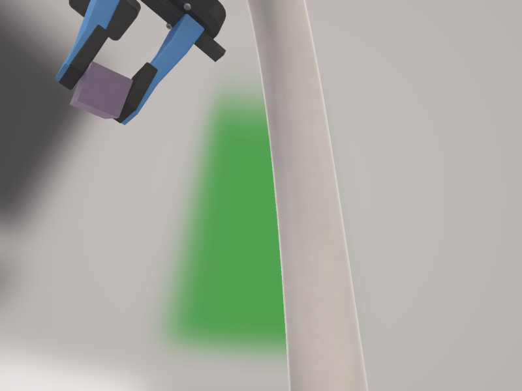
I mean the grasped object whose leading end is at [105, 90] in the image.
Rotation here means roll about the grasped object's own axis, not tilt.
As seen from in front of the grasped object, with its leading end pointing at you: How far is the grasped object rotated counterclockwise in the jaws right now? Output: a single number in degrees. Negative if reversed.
12
